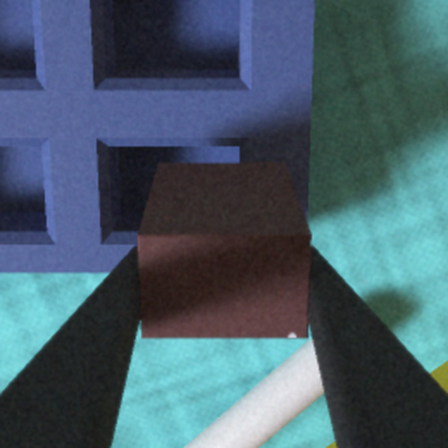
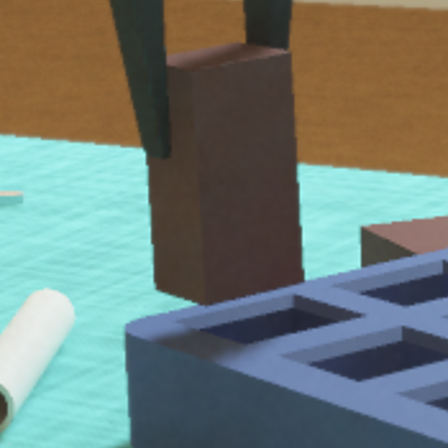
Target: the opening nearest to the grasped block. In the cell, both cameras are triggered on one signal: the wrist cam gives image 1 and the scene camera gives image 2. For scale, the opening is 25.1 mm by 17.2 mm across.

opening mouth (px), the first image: x=174, y=192
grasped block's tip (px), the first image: x=221, y=202
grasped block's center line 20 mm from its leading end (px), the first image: x=223, y=235
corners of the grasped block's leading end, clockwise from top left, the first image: x=158, y=162, x=285, y=162, x=283, y=240, x=160, y=241
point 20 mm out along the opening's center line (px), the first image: x=167, y=222
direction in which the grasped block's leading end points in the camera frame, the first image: [-0.01, -0.31, 0.95]
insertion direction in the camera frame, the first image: [0.00, -0.31, 0.95]
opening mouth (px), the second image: x=269, y=318
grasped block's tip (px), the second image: x=229, y=287
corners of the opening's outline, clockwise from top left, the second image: x=187, y=321, x=292, y=297, x=353, y=315, x=246, y=340
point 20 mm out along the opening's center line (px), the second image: x=264, y=213
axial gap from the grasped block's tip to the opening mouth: 8 mm
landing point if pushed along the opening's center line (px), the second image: x=231, y=327
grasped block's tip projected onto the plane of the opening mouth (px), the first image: x=222, y=191

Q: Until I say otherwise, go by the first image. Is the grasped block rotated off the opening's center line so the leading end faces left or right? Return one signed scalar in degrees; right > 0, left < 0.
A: -1

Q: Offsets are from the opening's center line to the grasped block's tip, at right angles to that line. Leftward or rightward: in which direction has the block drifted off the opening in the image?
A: Rightward

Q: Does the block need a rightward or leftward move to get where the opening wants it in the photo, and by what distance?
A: Leftward, 9 mm

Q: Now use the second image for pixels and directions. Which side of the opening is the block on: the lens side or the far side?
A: the lens side

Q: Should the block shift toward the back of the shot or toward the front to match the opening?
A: Toward the back
